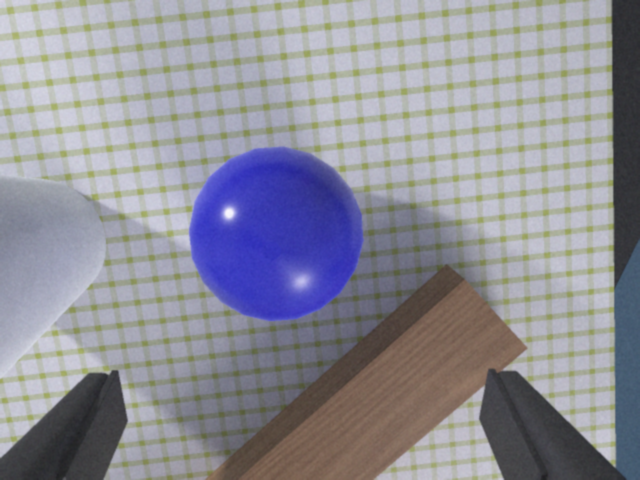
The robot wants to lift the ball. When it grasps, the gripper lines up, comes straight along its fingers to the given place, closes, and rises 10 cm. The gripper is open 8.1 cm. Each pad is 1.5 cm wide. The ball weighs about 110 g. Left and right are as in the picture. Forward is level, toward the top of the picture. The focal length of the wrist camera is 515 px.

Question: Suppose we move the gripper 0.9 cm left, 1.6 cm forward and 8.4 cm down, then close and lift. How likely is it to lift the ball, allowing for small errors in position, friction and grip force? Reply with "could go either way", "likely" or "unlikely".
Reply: could go either way
